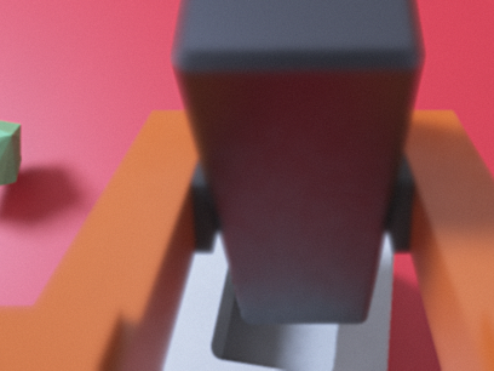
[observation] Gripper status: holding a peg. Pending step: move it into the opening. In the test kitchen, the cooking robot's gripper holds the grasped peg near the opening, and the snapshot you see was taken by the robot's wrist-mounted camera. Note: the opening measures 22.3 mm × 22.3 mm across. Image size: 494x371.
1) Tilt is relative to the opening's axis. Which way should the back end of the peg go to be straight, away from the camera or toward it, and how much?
Toward the camera, 4 degrees.
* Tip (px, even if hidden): [304, 264]
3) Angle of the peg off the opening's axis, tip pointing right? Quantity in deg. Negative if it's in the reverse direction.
1
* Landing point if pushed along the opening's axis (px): [304, 284]
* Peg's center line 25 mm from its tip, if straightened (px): [305, 206]
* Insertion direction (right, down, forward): [0.00, 0.57, 0.82]
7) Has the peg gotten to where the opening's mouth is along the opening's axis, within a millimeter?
No
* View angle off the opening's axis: 15 degrees
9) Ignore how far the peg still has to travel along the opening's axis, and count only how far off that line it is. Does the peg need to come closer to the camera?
Yes.
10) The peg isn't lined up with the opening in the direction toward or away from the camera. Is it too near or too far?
Too far
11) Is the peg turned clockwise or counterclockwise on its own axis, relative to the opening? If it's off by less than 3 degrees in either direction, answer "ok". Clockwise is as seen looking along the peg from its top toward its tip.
Counterclockwise
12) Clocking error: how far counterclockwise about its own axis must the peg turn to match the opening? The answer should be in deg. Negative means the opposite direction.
-8
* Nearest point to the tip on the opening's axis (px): [278, 284]
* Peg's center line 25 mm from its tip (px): [303, 196]
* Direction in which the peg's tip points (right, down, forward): [0.01, 0.62, 0.78]
